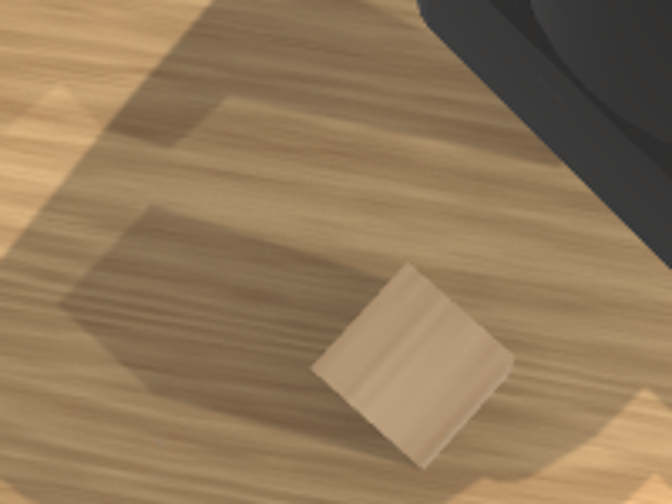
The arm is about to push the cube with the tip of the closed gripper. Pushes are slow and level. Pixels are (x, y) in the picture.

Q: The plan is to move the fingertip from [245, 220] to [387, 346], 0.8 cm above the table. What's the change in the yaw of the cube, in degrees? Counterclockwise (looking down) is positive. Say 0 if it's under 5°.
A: 0
